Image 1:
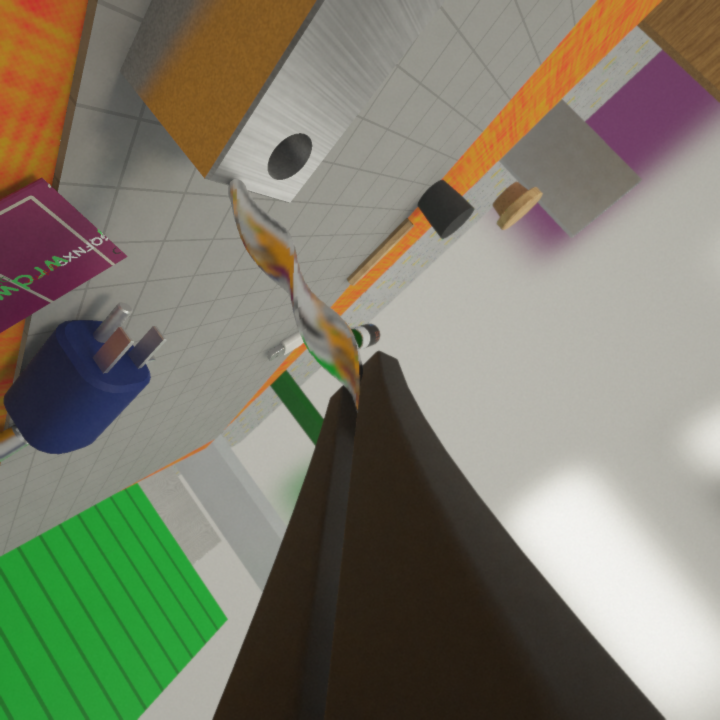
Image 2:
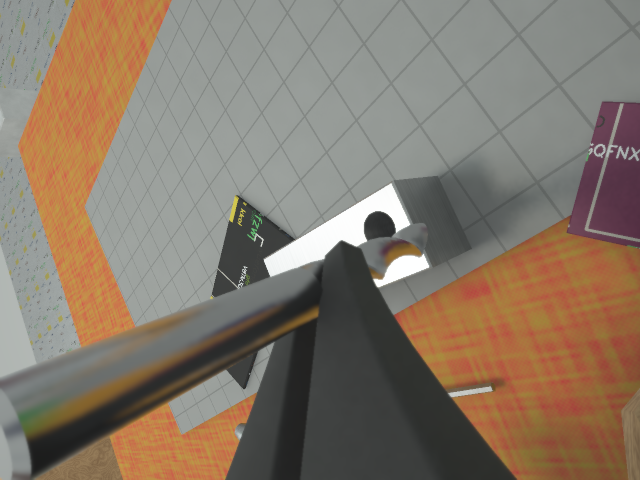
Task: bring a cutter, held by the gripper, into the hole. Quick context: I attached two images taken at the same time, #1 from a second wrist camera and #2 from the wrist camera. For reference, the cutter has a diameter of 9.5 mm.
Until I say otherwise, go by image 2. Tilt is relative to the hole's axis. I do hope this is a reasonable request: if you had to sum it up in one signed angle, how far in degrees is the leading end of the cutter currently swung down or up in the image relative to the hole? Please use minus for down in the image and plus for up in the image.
+2.1°

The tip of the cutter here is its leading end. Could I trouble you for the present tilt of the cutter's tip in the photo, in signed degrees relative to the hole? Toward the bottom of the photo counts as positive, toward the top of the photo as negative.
-2.1°

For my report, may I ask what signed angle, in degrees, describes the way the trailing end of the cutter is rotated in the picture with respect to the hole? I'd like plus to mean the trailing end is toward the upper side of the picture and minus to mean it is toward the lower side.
-2.1°

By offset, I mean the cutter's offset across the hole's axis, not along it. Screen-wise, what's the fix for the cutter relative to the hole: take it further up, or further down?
Take it further up on the screen.

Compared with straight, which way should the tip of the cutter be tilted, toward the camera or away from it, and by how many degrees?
Toward the camera, 5.7°

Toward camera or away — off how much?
12.6 mm toward the camera.

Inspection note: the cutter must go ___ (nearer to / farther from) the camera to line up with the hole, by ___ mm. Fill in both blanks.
Farther from, 12.6 mm
